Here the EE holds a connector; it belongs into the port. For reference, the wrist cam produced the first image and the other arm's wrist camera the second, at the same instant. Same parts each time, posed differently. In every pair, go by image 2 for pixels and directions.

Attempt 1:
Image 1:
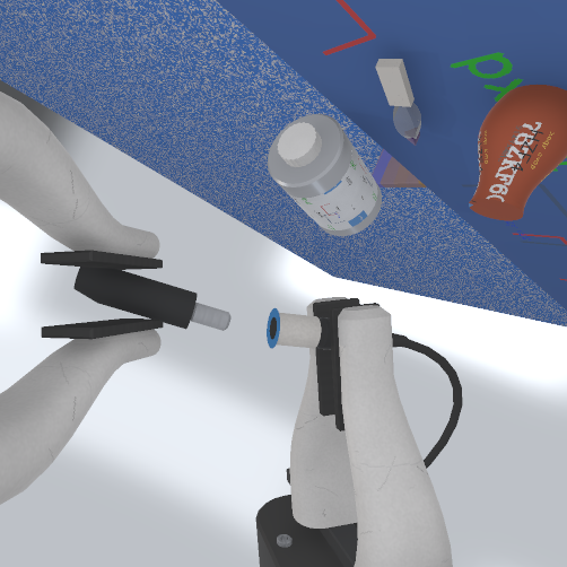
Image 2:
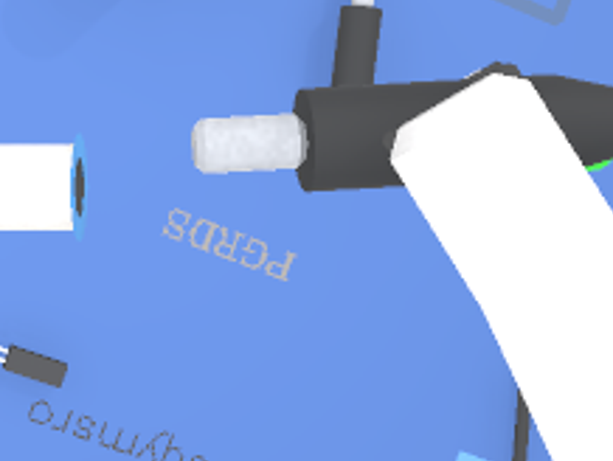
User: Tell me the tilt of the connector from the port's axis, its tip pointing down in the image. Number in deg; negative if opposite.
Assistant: 3.2
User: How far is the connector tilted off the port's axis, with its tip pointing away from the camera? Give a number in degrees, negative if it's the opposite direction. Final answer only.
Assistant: -10.4
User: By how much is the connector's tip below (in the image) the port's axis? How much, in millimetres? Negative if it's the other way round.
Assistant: -4.1

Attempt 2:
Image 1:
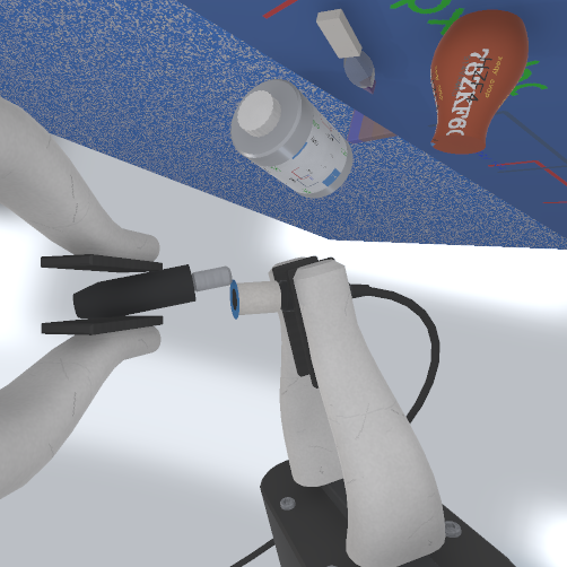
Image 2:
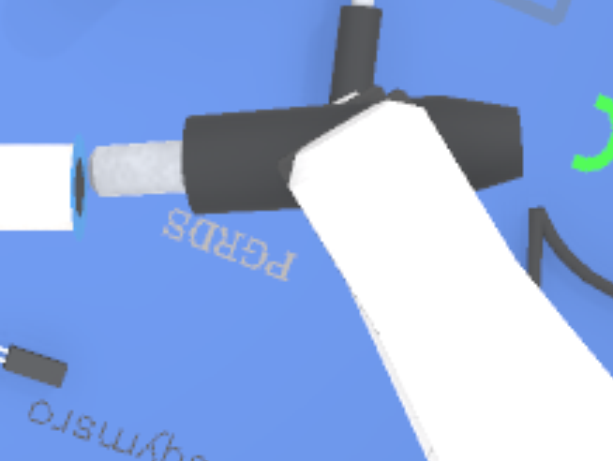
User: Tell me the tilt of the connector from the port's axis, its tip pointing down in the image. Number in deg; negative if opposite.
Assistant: 3.7
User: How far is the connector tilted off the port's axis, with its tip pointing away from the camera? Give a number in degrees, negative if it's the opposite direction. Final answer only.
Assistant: 8.1
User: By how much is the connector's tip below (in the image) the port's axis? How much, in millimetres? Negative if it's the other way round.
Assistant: -1.6
